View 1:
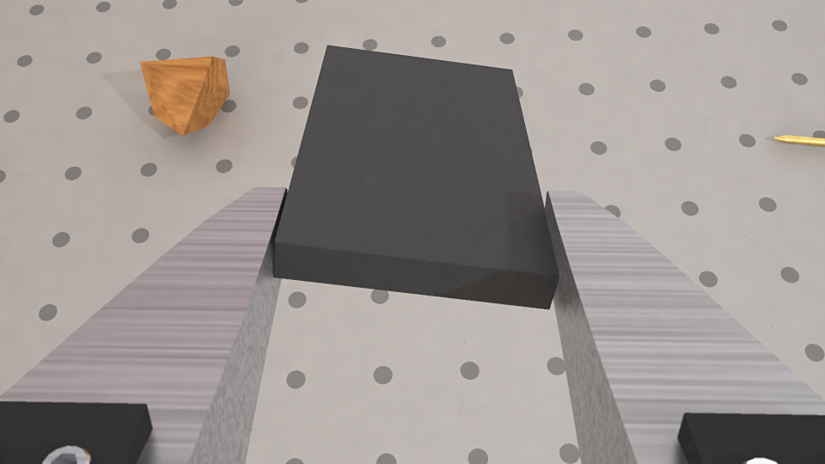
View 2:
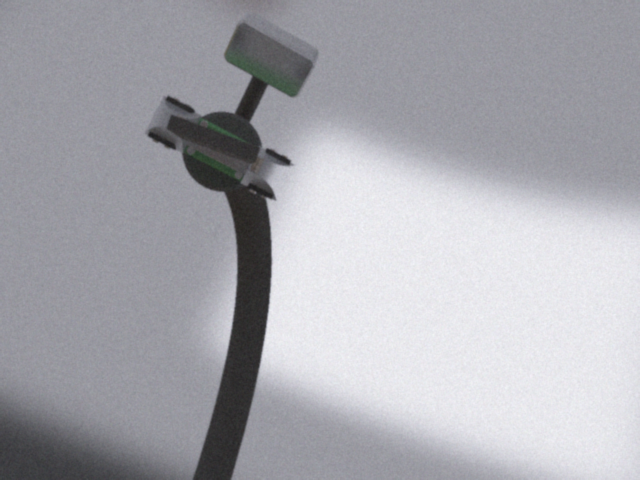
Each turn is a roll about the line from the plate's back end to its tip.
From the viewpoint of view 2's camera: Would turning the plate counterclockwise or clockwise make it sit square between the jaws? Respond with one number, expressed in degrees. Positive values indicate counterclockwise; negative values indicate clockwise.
-7
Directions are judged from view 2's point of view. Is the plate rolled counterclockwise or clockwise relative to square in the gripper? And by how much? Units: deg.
Counterclockwise, 7°
